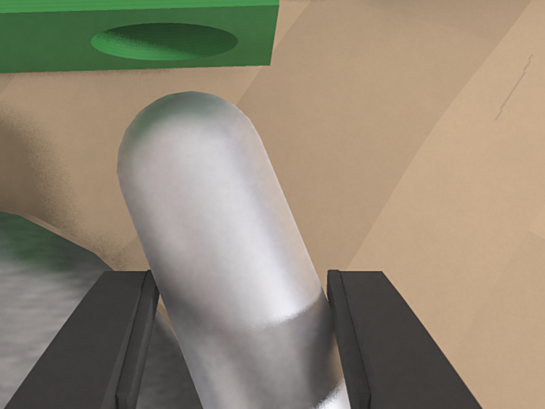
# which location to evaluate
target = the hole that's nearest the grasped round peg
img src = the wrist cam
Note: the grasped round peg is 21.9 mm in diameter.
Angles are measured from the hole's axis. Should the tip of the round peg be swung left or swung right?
It should be swung right.

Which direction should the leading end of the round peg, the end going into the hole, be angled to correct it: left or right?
right

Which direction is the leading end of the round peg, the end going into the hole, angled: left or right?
left

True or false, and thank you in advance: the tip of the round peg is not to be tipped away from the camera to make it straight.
True

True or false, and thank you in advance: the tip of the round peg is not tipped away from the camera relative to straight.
False

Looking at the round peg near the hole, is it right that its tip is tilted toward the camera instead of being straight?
No

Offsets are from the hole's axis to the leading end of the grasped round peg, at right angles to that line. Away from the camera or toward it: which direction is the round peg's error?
Toward the camera.

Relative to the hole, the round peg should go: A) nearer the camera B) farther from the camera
B
